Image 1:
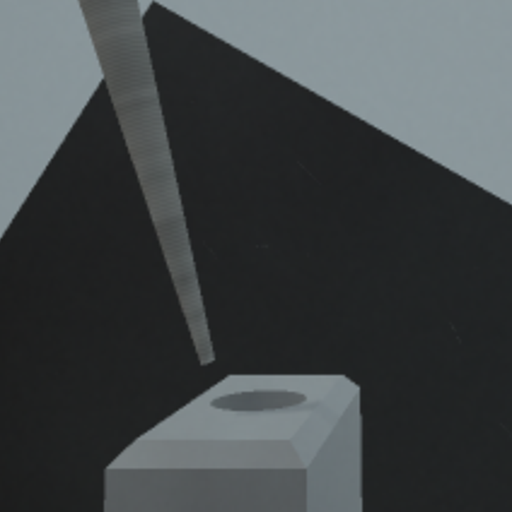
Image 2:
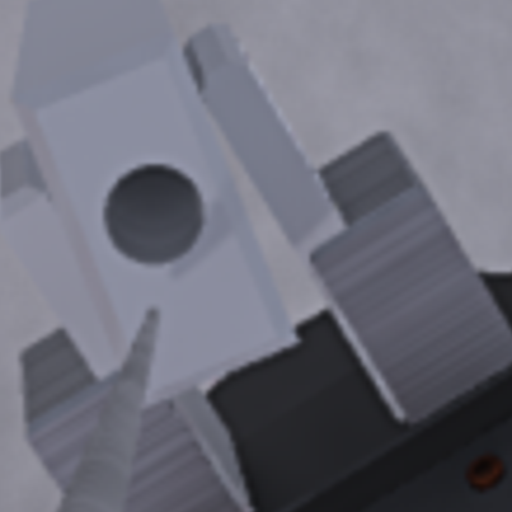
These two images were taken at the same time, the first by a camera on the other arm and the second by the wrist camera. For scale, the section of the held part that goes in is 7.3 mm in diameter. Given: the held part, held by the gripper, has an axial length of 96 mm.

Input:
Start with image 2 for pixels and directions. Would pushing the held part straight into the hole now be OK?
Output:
No. Tilt the held part's tail end 14° right and 9° towards the camera, pivoting on its tip. Move the held part 1.8 mm right and 8.6 mm towards the camera. Then guide it straight in.
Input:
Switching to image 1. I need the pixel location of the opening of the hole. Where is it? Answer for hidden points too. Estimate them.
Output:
x=259, y=400
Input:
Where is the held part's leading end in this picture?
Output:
x=207, y=362
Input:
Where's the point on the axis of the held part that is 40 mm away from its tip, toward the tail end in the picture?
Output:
x=109, y=3
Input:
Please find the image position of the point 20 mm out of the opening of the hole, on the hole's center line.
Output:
x=259, y=219
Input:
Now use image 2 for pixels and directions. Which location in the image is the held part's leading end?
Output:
x=154, y=313
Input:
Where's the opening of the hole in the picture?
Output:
x=154, y=214
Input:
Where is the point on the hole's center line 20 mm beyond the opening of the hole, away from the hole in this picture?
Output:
x=164, y=268
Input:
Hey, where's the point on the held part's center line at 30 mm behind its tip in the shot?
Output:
x=99, y=485
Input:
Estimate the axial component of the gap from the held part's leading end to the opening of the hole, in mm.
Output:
5.5 mm
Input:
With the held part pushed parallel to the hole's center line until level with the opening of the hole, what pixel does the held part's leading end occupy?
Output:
x=151, y=297
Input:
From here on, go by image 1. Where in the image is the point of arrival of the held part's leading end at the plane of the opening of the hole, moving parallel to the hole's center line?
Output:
x=207, y=417
